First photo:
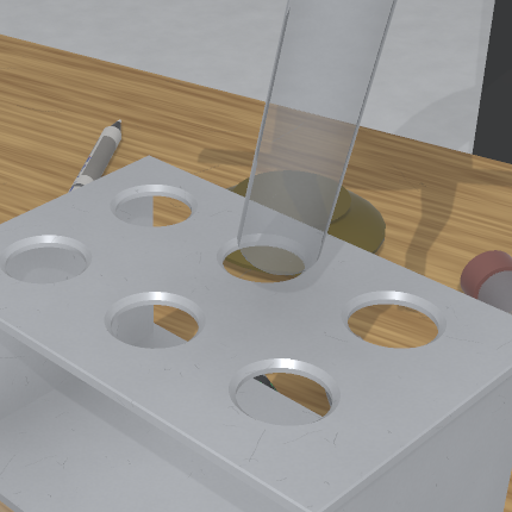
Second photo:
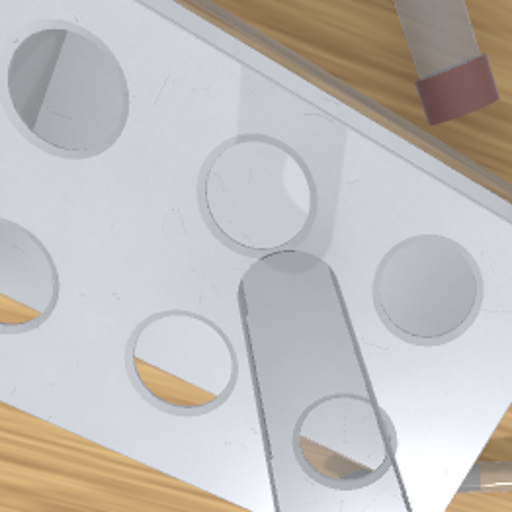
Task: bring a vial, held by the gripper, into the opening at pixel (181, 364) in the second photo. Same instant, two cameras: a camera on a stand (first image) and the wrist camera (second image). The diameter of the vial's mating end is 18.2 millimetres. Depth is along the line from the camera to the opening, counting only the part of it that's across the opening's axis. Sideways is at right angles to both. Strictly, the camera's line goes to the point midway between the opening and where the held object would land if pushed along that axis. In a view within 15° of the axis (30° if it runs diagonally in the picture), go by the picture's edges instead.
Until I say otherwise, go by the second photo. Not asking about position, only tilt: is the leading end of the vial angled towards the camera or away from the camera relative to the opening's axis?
Towards
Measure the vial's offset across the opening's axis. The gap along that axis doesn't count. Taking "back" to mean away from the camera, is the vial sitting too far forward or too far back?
too far forward
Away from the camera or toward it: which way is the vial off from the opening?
toward
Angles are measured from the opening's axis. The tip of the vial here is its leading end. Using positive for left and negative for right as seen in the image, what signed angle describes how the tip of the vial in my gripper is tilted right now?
17°
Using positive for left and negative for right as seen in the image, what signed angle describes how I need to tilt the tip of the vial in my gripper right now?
-17°
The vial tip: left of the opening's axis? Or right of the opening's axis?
Right
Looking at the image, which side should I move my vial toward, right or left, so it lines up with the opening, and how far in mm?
Left, 12.3 mm
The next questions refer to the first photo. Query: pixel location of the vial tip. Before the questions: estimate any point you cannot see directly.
(278, 244)
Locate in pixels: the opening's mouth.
(154, 319)
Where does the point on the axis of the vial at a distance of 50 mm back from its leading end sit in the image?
(322, 73)
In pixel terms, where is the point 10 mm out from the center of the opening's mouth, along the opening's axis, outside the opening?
(154, 280)
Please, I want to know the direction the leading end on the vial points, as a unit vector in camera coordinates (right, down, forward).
[-0.03, 0.60, 0.80]
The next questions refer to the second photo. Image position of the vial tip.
(289, 293)
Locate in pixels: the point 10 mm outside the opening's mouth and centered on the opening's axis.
(172, 381)
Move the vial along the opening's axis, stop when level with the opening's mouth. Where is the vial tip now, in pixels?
(293, 278)
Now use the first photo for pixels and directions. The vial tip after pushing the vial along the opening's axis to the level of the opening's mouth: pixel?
(275, 293)
